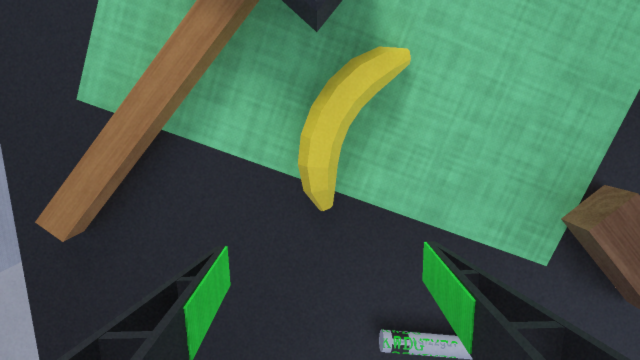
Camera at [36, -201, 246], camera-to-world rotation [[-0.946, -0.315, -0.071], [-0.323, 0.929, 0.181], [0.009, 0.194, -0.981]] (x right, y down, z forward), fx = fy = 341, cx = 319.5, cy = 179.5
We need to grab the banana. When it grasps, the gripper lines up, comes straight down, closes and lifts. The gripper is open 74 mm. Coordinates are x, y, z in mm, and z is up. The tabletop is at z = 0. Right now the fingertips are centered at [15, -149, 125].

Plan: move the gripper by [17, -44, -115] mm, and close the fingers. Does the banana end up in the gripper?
Yes.

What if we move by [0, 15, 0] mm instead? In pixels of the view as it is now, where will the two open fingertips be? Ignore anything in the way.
[218, 300] and [408, 296]

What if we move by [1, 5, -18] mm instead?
[234, 258] and [403, 254]
